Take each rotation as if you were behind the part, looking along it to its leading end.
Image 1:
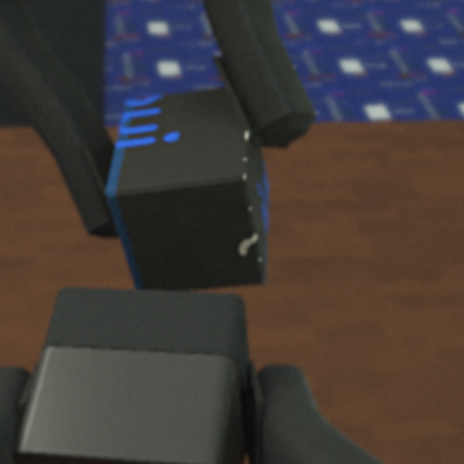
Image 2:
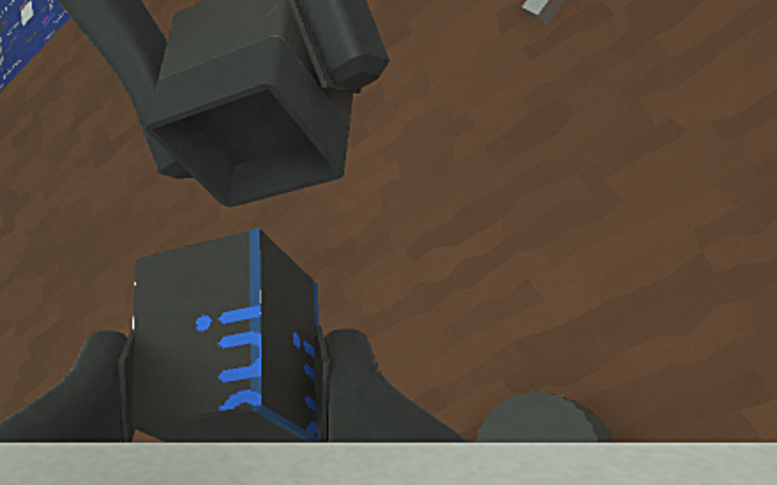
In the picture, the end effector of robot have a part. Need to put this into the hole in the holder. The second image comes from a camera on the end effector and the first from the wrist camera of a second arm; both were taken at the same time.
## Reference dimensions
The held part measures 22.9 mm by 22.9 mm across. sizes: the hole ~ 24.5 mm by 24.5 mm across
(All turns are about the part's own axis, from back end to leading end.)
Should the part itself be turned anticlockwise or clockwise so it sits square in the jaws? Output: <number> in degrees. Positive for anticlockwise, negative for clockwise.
-26
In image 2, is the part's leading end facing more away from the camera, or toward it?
away
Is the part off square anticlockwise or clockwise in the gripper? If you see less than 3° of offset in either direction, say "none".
anticlockwise
